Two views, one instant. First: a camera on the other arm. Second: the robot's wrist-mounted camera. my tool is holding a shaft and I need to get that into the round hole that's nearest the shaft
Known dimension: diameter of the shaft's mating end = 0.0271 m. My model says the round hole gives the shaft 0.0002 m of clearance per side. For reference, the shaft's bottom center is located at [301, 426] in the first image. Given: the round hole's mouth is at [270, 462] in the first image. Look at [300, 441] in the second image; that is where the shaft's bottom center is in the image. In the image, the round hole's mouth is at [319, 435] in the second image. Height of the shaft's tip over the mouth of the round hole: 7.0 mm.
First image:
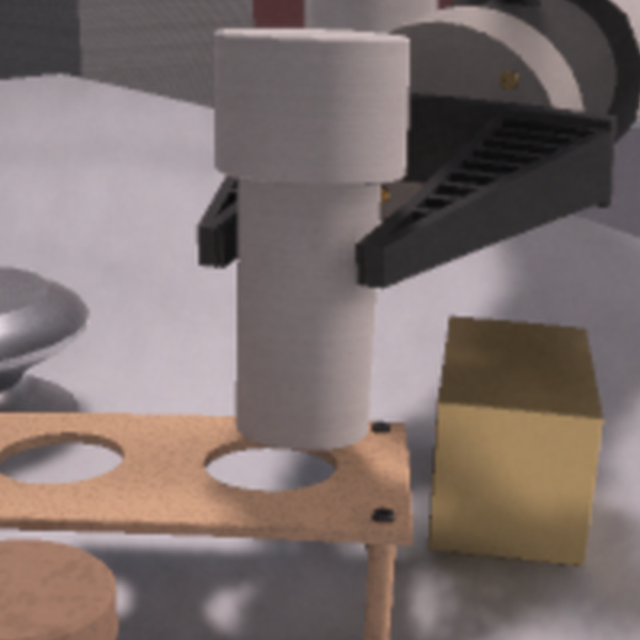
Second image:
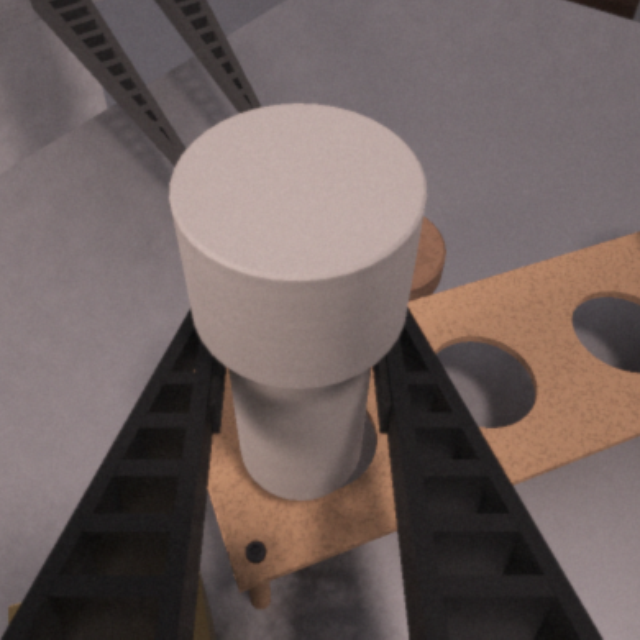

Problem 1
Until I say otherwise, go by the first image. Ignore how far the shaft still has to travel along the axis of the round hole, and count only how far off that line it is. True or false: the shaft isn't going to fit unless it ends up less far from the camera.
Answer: True
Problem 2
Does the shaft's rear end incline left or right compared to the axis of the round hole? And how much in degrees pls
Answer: 1° right
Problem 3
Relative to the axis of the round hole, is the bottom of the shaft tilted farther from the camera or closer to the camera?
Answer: Closer
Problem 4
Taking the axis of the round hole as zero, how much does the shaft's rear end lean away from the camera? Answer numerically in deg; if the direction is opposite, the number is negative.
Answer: 2
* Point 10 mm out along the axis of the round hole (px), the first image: [270, 417]
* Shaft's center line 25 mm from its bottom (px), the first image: [305, 307]
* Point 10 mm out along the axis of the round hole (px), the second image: [320, 413]
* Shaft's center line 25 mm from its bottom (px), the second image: [300, 382]
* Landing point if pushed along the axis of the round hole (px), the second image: [300, 456]
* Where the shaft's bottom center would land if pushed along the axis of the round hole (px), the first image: [301, 457]
